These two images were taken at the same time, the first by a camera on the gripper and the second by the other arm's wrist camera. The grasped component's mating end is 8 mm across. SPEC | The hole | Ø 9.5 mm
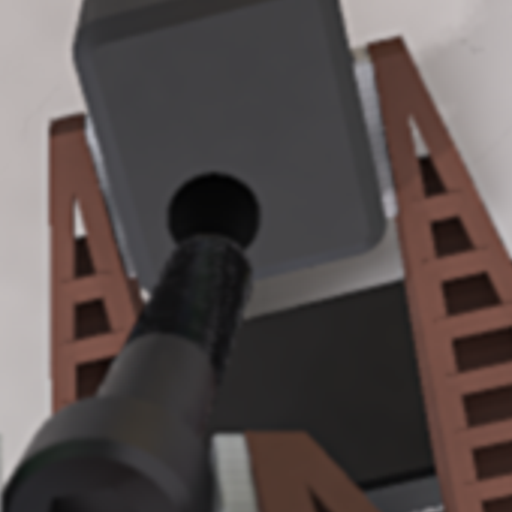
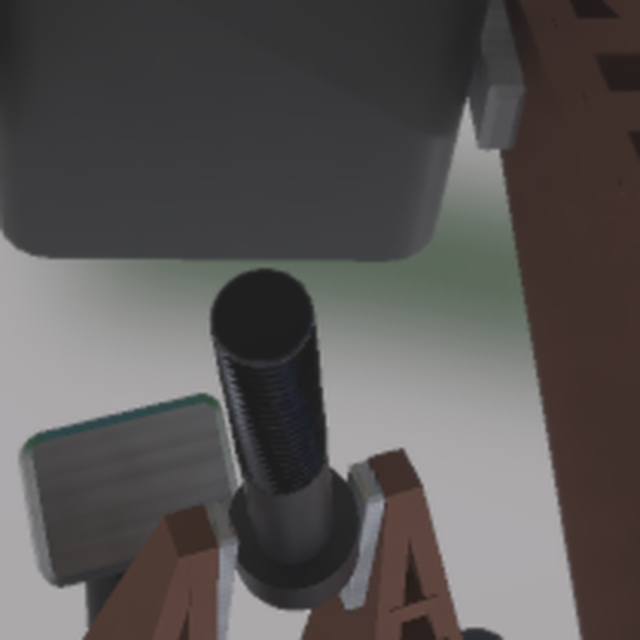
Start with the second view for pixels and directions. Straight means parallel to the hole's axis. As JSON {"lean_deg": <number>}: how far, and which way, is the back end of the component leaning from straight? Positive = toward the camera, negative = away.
{"lean_deg": -7}
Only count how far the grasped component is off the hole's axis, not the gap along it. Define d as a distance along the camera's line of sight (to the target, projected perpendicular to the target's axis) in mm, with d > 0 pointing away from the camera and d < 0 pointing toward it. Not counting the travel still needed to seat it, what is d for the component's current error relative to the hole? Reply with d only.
2.3
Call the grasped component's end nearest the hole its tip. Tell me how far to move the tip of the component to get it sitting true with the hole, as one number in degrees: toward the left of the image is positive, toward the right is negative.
-7°
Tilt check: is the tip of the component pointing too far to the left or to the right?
left
